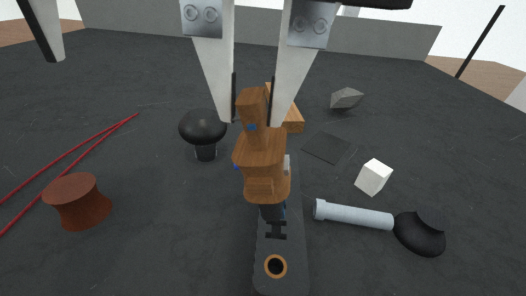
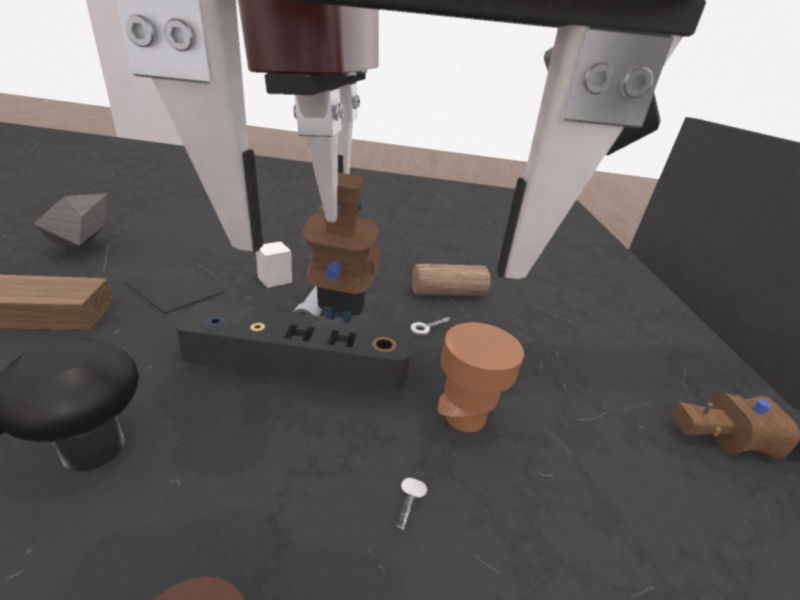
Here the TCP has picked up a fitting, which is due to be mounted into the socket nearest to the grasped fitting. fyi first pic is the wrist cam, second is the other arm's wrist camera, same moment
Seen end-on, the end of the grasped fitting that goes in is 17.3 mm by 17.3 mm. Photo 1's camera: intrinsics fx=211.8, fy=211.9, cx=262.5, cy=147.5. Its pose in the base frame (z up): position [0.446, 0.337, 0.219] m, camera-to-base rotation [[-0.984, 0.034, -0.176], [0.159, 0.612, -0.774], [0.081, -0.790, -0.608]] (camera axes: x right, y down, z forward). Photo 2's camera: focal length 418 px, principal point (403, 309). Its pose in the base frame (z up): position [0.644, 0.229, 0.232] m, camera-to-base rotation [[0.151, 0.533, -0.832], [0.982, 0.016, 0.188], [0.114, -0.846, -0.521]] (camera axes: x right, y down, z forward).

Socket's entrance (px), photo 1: (276, 228)
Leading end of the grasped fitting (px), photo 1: (274, 211)
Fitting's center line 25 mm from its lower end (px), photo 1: (270, 190)
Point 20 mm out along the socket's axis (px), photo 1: (279, 214)
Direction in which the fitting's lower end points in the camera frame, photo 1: [0.16, 0.78, 0.60]
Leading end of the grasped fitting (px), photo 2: (341, 313)
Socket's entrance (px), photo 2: (342, 338)
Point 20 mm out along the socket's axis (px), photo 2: (343, 314)
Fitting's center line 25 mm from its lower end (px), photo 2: (341, 286)
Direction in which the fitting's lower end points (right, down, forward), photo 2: [-0.11, 0.70, 0.71]
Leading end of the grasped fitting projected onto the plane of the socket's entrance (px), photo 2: (339, 341)
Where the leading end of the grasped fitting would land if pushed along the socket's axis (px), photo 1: (271, 227)

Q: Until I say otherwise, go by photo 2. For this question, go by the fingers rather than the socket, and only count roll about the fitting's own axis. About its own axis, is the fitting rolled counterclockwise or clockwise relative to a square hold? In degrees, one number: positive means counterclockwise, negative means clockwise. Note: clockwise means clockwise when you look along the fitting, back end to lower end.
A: -4

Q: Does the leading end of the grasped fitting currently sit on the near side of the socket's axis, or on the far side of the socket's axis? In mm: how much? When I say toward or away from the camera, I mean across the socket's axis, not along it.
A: 4 mm to the near side

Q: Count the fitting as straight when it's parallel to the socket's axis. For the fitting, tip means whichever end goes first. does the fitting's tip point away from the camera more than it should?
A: yes

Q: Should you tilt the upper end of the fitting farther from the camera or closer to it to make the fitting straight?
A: farther

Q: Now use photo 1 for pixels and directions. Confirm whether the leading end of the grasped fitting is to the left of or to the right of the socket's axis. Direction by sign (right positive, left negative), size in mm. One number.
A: -4

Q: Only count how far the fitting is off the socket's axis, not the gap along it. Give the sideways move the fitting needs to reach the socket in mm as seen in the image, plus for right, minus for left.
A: +4 mm

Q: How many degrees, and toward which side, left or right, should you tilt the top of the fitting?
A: 14 degrees, right
